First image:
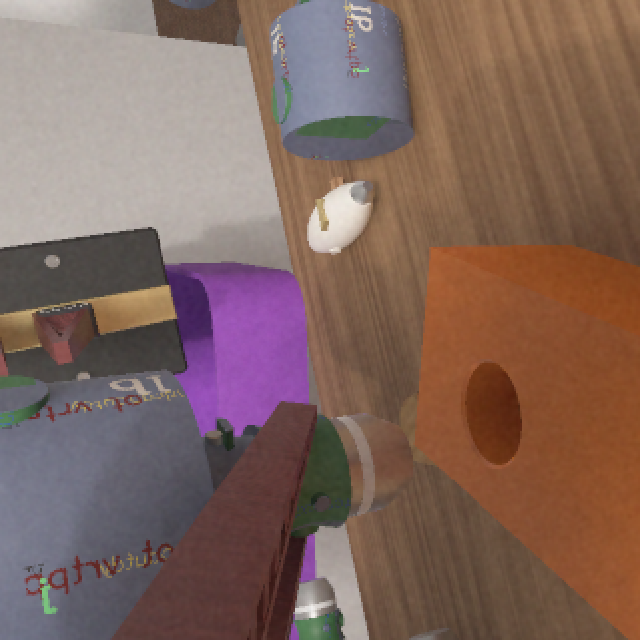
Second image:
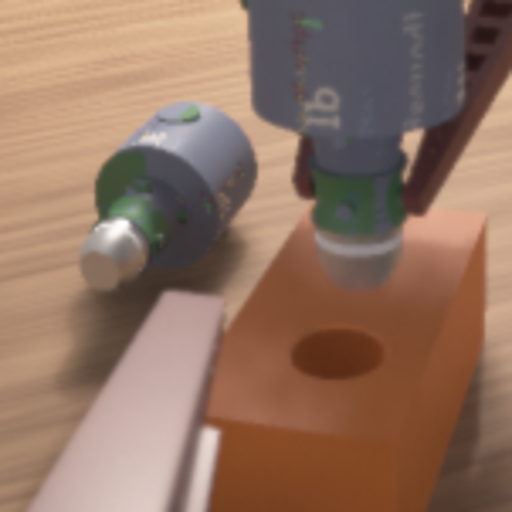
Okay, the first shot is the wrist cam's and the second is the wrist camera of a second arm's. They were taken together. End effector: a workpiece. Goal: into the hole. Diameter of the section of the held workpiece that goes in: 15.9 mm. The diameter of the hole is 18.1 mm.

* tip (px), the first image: (396, 456)
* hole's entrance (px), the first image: (489, 413)
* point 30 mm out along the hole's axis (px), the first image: (327, 438)
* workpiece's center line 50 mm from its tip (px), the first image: (58, 525)
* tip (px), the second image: (360, 276)
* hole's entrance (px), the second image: (337, 351)
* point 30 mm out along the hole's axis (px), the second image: (330, 213)
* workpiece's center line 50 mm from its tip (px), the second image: (356, 13)
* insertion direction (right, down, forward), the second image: [0.00, 0.89, 0.46]
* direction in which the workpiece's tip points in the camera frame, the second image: [-0.01, 0.91, 0.42]
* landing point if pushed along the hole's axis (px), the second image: (364, 355)
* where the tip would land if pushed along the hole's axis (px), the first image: (484, 440)

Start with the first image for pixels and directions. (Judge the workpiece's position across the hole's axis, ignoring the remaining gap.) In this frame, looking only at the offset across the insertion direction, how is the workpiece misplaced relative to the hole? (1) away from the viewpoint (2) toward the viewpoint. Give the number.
1

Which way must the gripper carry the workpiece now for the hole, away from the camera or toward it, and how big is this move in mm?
Toward the camera, 2.9 mm.

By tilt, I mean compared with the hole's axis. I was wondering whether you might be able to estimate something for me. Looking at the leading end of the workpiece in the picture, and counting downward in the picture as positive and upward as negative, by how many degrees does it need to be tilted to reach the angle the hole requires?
+2°

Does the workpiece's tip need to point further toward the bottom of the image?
Yes

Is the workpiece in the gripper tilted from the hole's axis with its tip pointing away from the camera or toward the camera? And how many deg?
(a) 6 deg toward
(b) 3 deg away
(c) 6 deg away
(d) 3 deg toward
b

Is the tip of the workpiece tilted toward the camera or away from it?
away

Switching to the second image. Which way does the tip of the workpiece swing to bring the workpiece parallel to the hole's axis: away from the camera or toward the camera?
away

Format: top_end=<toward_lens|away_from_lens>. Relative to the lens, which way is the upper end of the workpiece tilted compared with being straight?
top_end=away_from_lens
